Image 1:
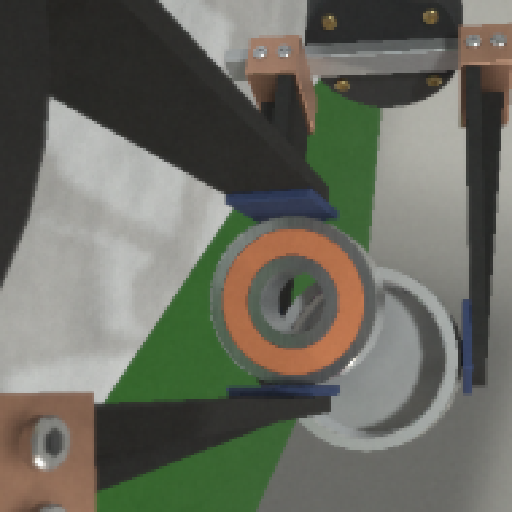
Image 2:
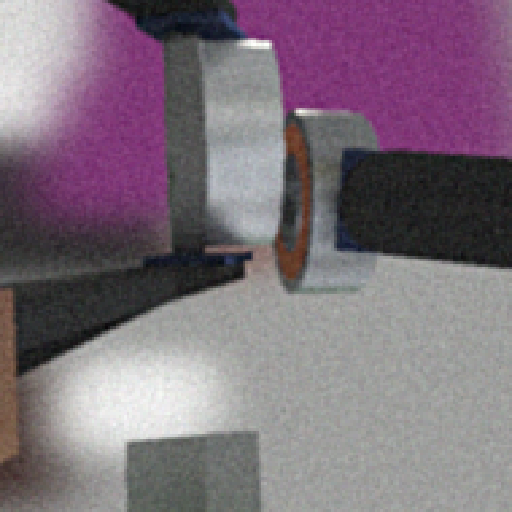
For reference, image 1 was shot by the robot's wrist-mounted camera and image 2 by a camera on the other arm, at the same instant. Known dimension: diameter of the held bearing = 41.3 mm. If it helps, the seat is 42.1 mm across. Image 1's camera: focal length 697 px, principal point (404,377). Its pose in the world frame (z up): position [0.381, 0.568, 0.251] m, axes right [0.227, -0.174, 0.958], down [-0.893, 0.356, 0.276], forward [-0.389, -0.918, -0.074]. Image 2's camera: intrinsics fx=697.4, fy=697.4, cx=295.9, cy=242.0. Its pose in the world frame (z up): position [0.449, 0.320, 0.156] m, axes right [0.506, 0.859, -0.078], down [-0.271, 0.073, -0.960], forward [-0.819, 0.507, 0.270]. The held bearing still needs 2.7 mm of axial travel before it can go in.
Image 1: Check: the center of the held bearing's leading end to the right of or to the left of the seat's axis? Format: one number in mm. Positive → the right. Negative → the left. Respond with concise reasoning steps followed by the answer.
Leading end at (307,303), seat at (365,358)
Gap along the axis ≈ 2.7 mm
Pushed straight in, it lands at (309,304)
Its miss has a component of 55.6 px to the left
Scale that way ≈ 3.73 px/mm
Offset = 55.6 / 3.73 = 14.9 mm
Answer: -14.9
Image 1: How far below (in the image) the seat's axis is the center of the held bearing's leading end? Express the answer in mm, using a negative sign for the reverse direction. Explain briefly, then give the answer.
Leading end at (307,303), seat at (365,358)
Gap along the axis ≈ 2.7 mm
Pushed straight in, it lands at (309,304)
Its miss has a component of 54.3 px toward the top of the picture
Scale that way ≈ 3.78 px/mm
Offset = 54.3 / 3.78 = 14.4 mm
Answer: -14.4
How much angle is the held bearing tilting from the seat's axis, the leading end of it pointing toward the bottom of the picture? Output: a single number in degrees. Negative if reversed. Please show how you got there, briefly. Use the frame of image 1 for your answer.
Leading end at (307,303)
10 mm back along its center line: (297,302)
If it were straight, that would be at (298,300)
The difference has a component of 2.2 px toward the bottom of the picture
At about 4.05 px/mm, that's 2.2 / 4.05 = 0.5 mm
Its tail end leans asin(0.5 / 10) = 3° that way, so its leading end points toward the top of the picture
Answer: -3
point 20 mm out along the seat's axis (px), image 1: (354,358)
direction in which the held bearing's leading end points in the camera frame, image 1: [0.11, -0.08, 0.99]
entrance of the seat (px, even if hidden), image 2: (266,145)
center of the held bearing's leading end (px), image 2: (289,202)
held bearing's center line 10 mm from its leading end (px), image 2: (331,203)
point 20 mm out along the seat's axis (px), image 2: (344,145)
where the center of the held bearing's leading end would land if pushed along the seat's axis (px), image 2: (277,203)
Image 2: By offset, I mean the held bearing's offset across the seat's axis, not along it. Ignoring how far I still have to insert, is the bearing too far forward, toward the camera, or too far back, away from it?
It's too far forward.
